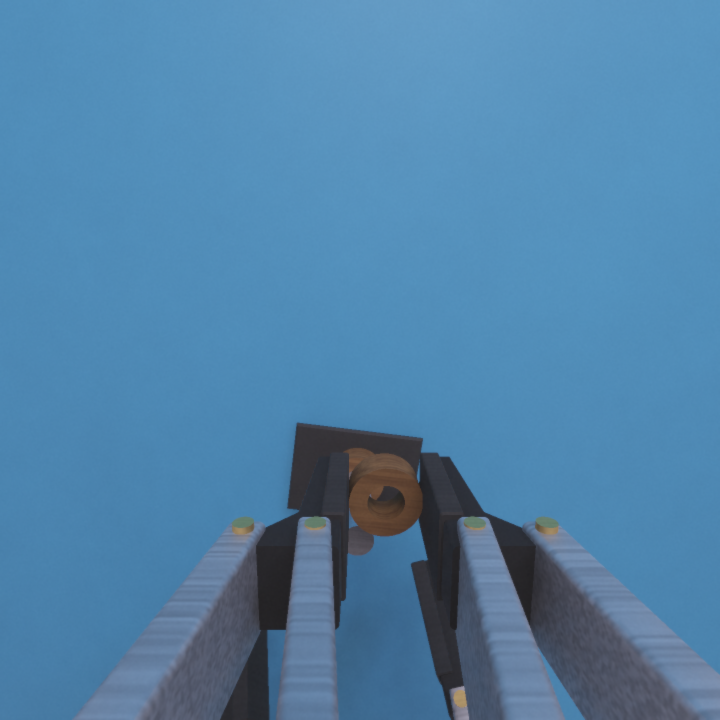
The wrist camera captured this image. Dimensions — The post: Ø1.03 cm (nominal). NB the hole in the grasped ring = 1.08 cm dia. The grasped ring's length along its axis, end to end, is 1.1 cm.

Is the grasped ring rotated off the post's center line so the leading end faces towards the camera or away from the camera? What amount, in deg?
towards, 2 degrees
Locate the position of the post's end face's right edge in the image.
[374, 540]
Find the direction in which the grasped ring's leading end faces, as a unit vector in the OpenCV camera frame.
[-0.04, -0.22, 0.97]
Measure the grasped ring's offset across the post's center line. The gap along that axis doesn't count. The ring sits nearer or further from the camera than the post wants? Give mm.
Nearer, 19 mm.
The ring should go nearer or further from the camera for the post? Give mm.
Further, 19 mm.
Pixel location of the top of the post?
[357, 540]
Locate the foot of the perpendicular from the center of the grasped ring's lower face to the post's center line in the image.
[357, 542]
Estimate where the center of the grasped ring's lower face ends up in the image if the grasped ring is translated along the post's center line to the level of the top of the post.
[382, 484]
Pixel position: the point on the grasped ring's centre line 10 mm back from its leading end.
[385, 501]
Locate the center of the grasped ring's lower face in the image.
[382, 485]
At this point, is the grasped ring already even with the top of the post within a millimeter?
yes
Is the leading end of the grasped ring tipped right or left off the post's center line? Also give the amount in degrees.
left, 2 degrees
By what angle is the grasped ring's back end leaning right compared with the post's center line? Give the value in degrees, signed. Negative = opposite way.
2
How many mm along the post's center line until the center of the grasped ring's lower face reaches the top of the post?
1 mm
